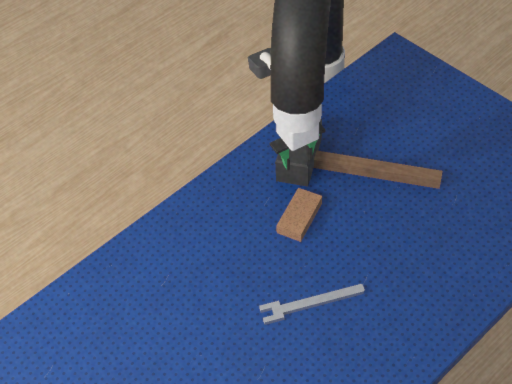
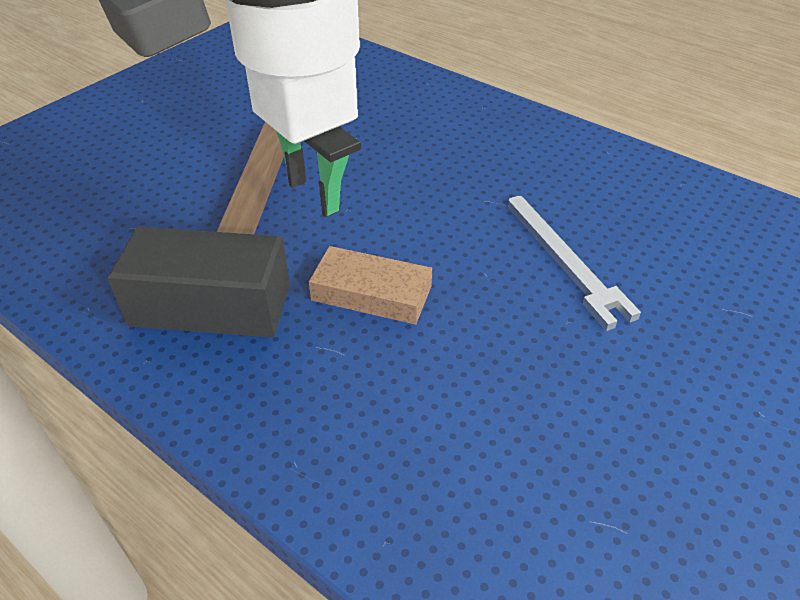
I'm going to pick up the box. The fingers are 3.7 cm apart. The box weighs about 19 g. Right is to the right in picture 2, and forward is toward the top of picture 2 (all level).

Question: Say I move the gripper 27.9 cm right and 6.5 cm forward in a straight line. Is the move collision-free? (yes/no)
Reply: yes
